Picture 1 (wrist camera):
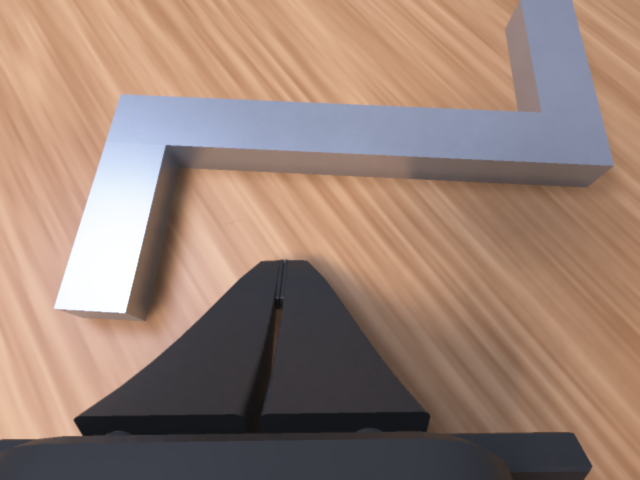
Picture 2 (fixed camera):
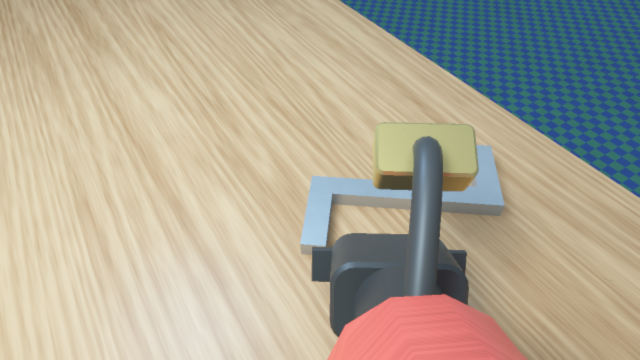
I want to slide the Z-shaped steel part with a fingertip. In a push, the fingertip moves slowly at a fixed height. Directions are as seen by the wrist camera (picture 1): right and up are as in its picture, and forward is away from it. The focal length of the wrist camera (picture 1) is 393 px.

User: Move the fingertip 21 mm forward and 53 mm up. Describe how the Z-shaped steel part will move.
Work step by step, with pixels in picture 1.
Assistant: The push goes from (284, 264) to (288, 111).
In picture 1, it goes mostly up.
The center of mass is at (354, 141).
The push's line passes left of the center of mass.
Pushing up, left of the center of mass, turns it clockwise.
Answer: It slides, and turns clockwise by about 10° (seen from above).

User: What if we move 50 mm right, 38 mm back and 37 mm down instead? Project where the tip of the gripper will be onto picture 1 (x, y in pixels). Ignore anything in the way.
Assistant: (515, 461)

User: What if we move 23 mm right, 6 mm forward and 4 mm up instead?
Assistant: (359, 251)

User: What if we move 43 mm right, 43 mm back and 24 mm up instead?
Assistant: (491, 151)
